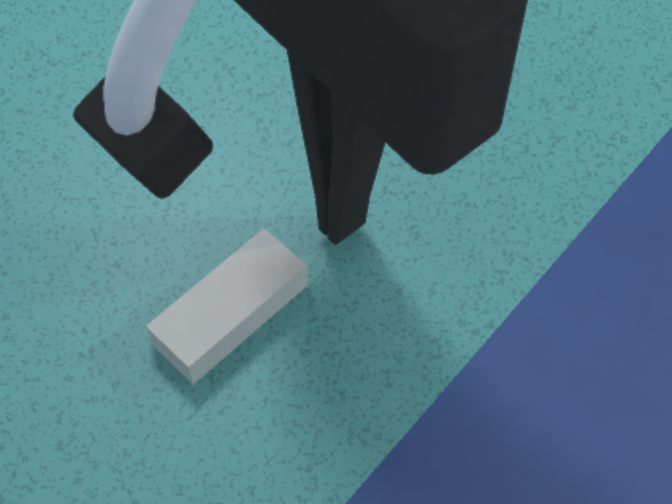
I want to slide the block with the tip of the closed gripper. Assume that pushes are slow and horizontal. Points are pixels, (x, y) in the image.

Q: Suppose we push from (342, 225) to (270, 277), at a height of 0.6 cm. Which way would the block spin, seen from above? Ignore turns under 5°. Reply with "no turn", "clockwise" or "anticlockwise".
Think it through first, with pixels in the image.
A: In the image, it goes mostly left.
The center of mass is at (229, 305).
The push's line passes through the center of mass.
Pushing left, through the center of mass, slides it with almost no turn.
Answer: no turn
